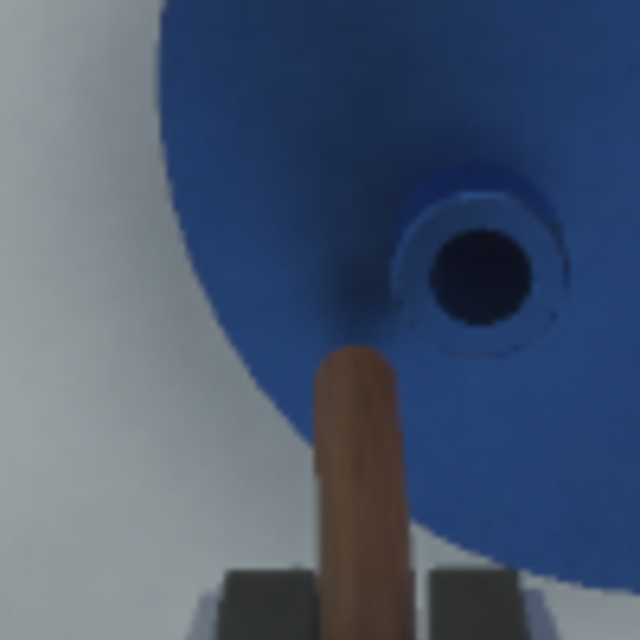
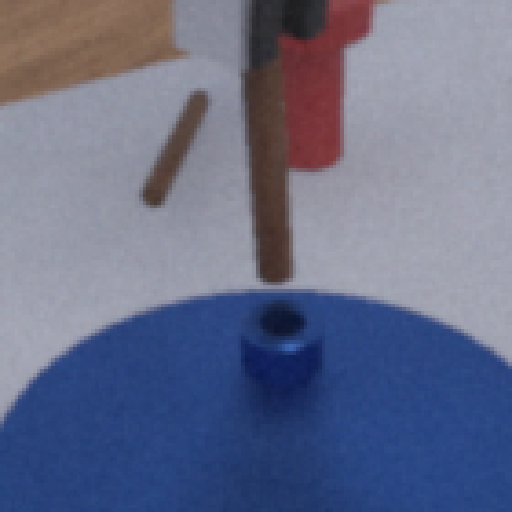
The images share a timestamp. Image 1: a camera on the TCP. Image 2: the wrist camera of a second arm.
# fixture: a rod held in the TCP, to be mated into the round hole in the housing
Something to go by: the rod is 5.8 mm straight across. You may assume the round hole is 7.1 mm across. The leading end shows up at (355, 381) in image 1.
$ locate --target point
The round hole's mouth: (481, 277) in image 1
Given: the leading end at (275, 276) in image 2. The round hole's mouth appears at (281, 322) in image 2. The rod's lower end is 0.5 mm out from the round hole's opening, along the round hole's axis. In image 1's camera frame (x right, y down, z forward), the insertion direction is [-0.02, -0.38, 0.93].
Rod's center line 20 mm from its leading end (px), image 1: (362, 513)
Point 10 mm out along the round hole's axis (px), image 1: (487, 328)
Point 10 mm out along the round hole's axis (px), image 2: (281, 263)
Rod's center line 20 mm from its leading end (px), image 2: (267, 158)
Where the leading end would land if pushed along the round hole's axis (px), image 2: (275, 279)
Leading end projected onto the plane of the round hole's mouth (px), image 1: (355, 379)
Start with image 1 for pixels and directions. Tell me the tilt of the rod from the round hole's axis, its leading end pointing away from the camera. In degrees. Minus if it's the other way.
-2
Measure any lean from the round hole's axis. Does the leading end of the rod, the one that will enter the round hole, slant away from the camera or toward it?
toward
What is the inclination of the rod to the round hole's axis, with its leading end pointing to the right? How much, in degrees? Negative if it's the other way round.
-1
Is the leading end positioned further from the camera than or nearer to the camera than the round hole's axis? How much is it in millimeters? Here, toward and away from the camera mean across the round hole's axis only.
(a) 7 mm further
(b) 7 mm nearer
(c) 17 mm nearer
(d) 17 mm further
a
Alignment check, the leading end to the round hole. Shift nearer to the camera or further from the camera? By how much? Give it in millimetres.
7 mm nearer
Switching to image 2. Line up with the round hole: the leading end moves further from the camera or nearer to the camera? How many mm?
11 mm nearer
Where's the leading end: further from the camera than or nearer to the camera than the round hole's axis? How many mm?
11 mm further
